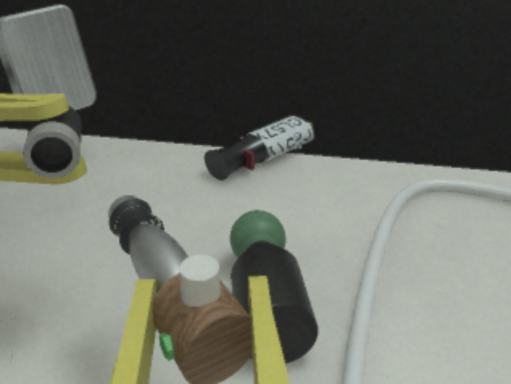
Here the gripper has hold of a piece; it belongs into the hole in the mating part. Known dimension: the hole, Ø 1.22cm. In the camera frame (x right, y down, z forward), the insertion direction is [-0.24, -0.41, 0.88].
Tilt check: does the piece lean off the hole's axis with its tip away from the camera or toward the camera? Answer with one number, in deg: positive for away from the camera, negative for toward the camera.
2
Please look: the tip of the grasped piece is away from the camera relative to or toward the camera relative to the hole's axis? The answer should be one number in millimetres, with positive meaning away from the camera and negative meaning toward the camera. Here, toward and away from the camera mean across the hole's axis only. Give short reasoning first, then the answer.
Tip at (125, 210), hole at (51, 155)
Gap along the axis ≈ 1.7 mm
Pushed straight in, it lands at (125, 207)
Its miss has a component of 53.4 px away from the camera
Scale that way ≈ 2.76 px/mm
Offset = 53.4 / 2.76 = 19.3 mm
=> 19.3
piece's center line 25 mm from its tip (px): (153, 251)
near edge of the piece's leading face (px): (125, 195)
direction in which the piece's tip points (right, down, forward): [-0.49, -0.37, 0.79]
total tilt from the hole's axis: 16 deg
